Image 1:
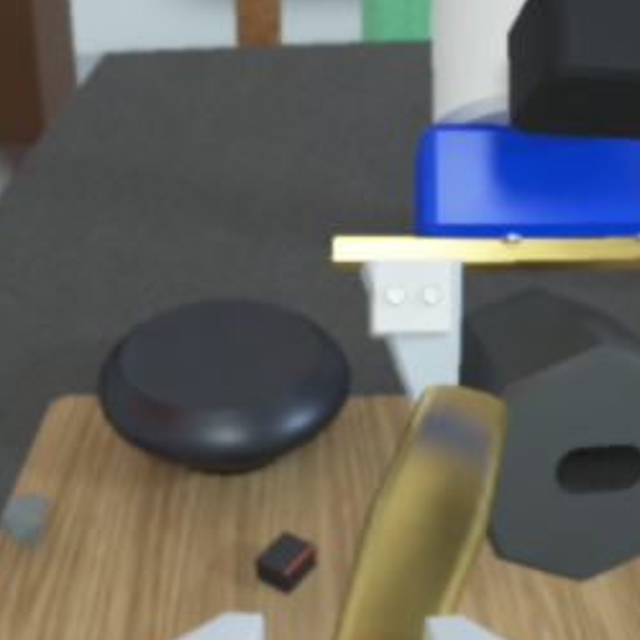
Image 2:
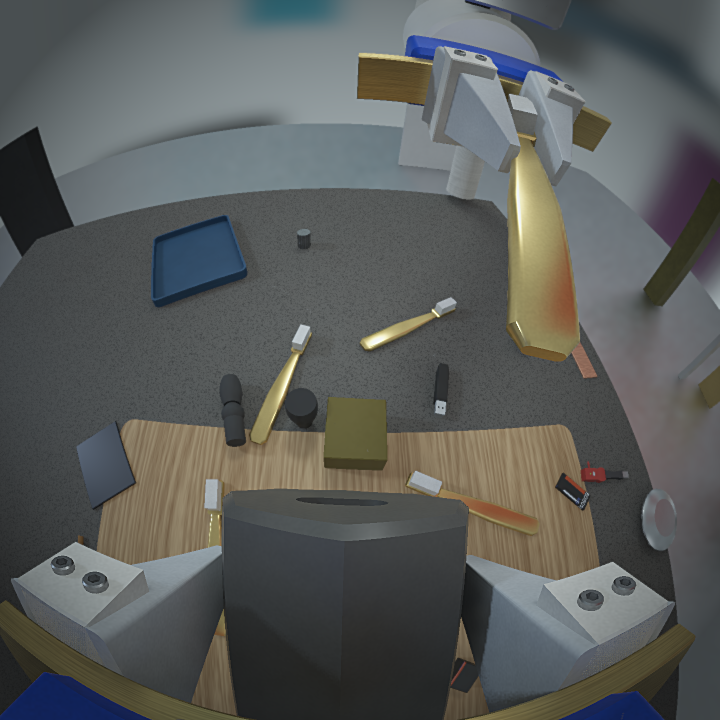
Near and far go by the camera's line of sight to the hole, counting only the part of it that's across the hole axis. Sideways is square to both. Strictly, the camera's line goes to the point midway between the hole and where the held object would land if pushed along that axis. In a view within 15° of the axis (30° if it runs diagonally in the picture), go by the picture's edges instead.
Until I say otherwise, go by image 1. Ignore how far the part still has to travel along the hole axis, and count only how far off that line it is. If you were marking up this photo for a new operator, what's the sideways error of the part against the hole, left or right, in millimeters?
Left, 15.1 mm

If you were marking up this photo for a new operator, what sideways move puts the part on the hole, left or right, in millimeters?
Right, 15.1 mm

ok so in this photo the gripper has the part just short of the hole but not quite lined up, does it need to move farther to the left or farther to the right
farther to the right

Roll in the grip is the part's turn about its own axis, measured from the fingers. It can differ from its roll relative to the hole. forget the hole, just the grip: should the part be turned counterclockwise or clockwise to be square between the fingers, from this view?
counterclockwise

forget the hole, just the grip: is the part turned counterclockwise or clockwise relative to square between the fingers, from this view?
clockwise

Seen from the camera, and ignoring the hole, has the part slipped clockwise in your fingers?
Yes

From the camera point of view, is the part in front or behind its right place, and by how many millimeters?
In front, 43.2 mm

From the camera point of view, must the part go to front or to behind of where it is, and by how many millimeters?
To behind, 43.2 mm

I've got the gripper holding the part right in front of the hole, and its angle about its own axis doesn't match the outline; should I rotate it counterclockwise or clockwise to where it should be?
Rotate it 10.5° counterclockwise.

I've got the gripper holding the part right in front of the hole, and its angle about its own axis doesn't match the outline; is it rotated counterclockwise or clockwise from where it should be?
It's rotated 10.5° clockwise from where it should be.

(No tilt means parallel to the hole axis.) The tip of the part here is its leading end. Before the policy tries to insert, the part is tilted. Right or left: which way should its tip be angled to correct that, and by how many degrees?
Left, 14.9 degrees
